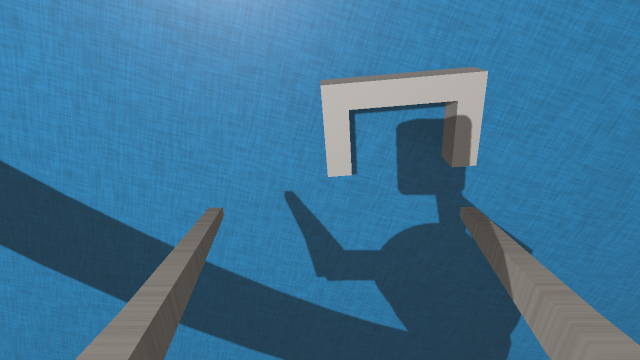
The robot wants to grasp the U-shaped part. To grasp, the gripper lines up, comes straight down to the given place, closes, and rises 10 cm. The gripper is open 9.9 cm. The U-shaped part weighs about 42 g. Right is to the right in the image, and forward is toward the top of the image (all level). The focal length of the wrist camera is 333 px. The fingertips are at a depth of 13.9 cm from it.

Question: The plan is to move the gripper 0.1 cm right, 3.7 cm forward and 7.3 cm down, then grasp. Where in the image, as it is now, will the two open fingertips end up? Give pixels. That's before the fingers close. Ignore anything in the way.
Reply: (249, 90) and (423, 90)

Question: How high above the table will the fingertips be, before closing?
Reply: 0.9 cm

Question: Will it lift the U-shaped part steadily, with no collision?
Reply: No

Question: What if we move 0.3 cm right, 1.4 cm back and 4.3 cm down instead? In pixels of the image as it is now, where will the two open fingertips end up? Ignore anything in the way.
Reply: (251, 193) and (430, 193)

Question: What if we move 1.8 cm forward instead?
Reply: (217, 170) and (468, 170)
